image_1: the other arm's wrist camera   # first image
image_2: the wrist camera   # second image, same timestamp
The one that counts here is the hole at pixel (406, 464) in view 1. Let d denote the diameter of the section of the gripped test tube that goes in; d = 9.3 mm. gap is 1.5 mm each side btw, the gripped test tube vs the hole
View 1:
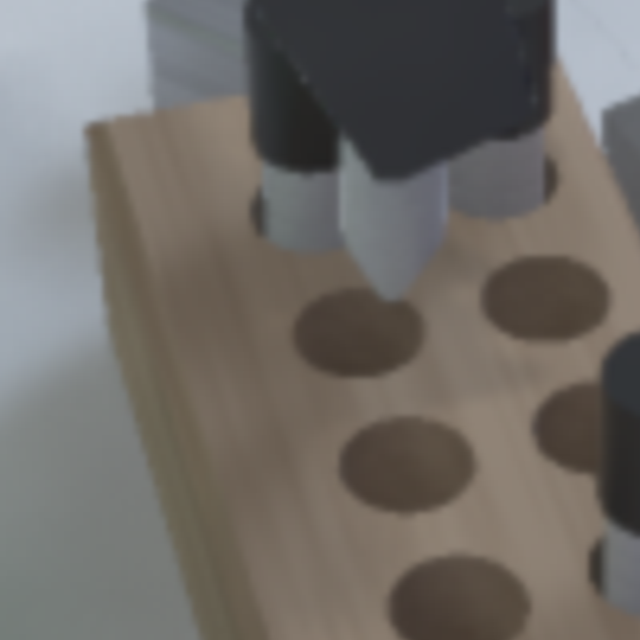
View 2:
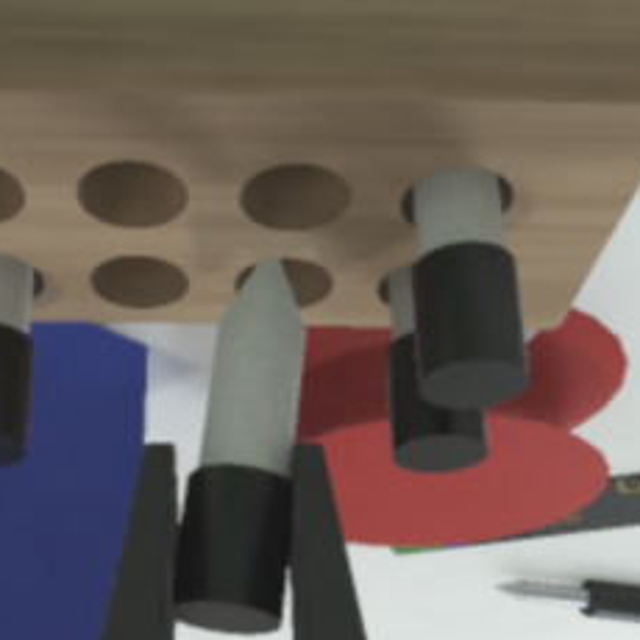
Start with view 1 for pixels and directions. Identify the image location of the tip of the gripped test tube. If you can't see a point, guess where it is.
[391, 291]

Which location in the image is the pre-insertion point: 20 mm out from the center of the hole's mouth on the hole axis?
[402, 294]

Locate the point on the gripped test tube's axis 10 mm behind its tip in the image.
[393, 214]

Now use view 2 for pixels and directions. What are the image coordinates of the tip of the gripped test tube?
[270, 262]

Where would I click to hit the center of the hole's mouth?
[132, 195]

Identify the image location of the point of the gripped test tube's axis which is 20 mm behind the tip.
[249, 427]

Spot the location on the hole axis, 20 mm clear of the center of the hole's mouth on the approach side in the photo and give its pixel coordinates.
[125, 356]

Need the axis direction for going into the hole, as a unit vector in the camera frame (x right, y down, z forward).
[0.00, -0.91, 0.41]

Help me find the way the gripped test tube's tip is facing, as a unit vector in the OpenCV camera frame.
[0.12, -0.91, 0.40]

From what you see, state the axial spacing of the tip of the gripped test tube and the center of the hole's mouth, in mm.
7

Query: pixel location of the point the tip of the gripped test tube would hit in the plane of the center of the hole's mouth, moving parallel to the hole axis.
[270, 212]

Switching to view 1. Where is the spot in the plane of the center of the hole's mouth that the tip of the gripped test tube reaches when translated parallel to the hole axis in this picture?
[393, 346]

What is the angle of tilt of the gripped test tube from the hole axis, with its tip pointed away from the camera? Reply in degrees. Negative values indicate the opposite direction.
7

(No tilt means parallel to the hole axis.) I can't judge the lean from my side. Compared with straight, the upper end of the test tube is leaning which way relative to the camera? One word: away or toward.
toward

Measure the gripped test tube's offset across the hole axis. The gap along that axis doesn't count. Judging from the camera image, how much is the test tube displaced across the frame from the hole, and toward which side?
1 mm toward the left

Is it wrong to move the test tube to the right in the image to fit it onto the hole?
No

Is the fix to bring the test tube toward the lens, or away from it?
Toward the lens, 15 mm.

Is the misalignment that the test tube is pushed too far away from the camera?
Yes

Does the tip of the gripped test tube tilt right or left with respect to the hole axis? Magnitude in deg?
2° left

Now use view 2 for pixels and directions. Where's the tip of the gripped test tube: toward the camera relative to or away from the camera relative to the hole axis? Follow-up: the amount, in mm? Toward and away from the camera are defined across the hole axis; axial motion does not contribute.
3 mm away

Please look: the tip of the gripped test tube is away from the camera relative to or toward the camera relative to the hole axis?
away

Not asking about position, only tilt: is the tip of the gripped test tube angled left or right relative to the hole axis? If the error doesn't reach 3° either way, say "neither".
right
